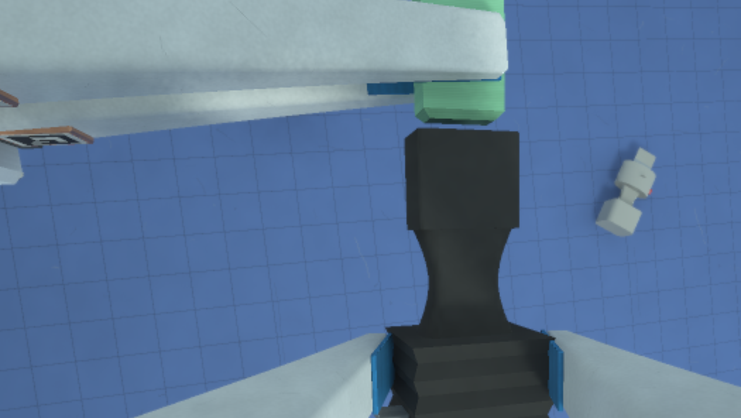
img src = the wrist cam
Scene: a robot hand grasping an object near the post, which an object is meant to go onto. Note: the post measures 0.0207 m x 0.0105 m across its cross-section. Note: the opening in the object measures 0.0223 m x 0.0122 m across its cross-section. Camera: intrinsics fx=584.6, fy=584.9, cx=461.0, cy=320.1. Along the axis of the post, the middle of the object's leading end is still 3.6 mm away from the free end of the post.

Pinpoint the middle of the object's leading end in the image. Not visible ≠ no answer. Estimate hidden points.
x=460, y=134

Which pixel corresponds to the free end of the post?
x=459, y=121

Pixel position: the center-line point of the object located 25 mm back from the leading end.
x=462, y=236

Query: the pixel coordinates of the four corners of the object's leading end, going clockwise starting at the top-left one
x=403, y=138, x=417, y=127, x=520, y=131, x=497, y=141

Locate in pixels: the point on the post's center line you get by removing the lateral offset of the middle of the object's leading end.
x=459, y=136

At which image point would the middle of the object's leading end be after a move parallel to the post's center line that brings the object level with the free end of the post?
x=460, y=119

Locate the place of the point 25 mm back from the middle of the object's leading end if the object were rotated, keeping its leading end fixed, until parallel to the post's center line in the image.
x=462, y=236

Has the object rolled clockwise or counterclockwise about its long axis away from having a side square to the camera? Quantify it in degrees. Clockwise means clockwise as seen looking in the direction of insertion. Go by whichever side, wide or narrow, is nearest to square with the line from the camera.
18 degrees clockwise

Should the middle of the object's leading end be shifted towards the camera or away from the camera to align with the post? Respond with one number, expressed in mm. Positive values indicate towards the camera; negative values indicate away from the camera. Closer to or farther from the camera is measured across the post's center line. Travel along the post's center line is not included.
-3

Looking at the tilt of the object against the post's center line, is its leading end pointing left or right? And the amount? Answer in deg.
0 degrees

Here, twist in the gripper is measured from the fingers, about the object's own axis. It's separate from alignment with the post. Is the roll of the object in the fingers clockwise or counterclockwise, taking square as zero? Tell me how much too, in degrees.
18 degrees clockwise

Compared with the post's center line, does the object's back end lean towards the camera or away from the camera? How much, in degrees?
0 degrees
